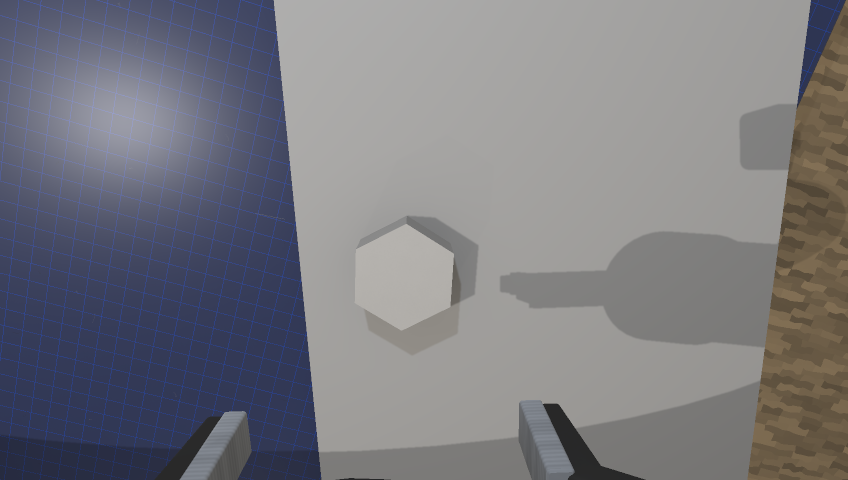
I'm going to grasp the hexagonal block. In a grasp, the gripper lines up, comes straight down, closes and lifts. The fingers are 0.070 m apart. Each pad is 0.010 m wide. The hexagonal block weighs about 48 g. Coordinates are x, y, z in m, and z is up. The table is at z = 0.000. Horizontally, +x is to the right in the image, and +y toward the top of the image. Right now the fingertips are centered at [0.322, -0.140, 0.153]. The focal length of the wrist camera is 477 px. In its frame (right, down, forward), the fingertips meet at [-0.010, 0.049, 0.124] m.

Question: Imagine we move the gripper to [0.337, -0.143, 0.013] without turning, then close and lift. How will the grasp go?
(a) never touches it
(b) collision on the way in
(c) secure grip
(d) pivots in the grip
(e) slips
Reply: b

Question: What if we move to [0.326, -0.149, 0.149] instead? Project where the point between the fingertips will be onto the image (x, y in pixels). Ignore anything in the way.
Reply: [401, 446]

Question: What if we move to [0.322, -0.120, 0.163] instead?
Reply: [380, 375]

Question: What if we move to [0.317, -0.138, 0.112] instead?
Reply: [377, 350]

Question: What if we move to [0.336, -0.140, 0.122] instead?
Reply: [433, 368]

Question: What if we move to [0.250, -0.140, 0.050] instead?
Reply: [244, 295]

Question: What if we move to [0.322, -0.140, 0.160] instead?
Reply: [382, 444]
